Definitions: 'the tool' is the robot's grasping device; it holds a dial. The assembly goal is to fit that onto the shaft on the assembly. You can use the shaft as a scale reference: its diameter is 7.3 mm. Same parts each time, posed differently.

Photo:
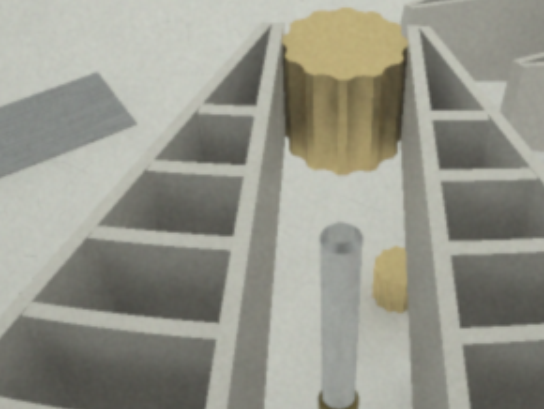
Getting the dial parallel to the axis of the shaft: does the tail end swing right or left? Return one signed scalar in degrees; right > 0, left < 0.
0
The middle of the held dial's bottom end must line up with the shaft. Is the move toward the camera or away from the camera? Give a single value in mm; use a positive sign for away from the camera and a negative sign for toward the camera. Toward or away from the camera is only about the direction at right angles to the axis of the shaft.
0.0
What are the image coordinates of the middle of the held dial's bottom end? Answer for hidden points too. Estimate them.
(343, 134)

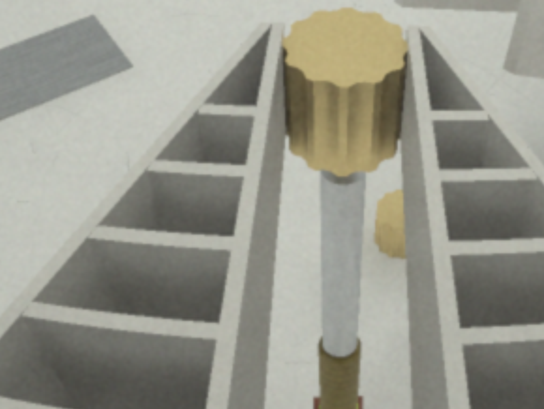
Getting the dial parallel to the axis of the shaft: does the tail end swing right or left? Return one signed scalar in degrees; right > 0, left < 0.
0
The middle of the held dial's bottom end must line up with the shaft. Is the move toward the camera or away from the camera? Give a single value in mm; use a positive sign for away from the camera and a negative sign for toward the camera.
0.0
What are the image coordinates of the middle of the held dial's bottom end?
(343, 133)

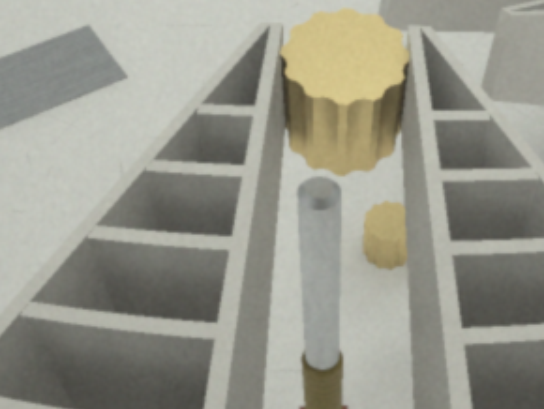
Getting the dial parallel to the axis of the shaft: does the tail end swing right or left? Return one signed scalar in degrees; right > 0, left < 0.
0
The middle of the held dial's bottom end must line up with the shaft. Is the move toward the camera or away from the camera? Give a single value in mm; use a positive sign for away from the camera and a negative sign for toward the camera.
-1.4
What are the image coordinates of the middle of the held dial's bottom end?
(342, 127)

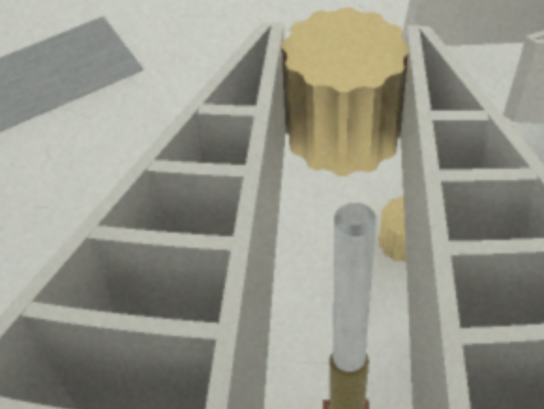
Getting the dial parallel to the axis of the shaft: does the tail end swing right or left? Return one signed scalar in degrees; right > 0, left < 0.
0
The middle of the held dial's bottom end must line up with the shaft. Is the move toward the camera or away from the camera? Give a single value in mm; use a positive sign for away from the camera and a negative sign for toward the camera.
0.0
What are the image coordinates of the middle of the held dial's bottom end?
(343, 131)
